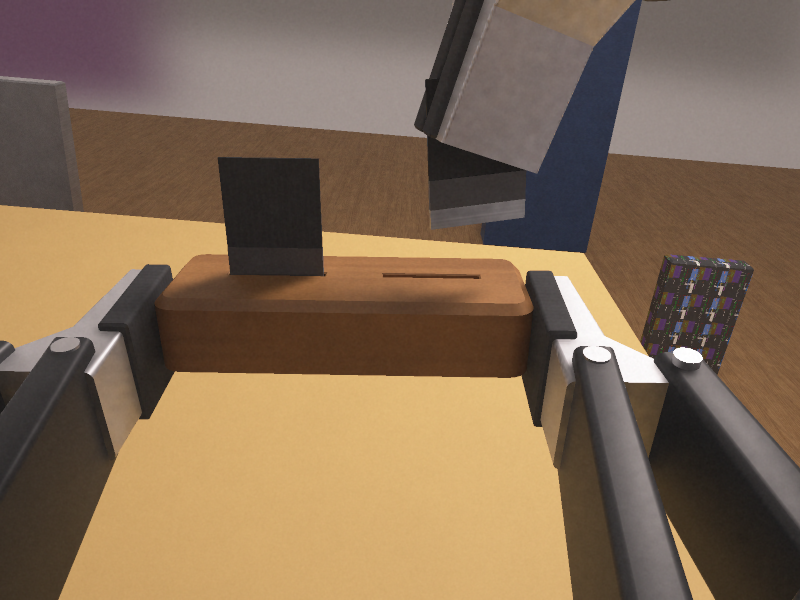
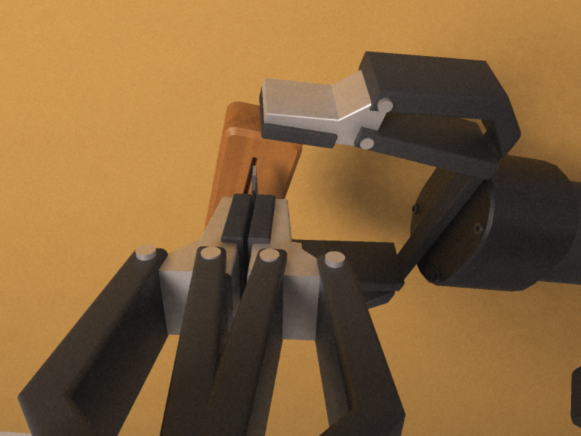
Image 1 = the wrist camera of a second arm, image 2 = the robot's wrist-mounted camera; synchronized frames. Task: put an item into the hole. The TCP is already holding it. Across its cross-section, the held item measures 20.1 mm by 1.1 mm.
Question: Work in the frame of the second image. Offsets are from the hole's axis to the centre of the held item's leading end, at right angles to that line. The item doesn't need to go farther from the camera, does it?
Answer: Yes, it does.

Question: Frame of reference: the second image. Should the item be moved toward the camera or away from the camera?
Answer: away from the camera

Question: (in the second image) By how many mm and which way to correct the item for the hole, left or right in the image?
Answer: 2.4 mm left

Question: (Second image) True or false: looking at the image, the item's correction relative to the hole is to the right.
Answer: False

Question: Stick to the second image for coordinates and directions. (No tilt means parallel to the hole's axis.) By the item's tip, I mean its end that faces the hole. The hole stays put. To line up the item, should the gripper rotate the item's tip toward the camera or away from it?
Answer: Rotate the tip 4° away from the camera.

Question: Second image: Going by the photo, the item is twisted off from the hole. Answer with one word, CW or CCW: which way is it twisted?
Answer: CCW
